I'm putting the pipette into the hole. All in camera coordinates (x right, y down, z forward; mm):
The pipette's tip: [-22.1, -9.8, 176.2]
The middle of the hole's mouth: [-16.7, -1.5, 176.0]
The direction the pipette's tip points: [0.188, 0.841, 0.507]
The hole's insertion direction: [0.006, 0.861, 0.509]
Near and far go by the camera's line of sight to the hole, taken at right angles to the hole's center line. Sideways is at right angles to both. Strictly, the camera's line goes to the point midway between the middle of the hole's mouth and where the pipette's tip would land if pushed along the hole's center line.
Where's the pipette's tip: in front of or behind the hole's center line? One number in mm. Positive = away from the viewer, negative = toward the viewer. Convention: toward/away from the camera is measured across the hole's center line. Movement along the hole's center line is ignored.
5.0

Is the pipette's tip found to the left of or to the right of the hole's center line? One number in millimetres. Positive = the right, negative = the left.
-4.7

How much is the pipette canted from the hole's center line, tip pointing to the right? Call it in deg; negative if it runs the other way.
10
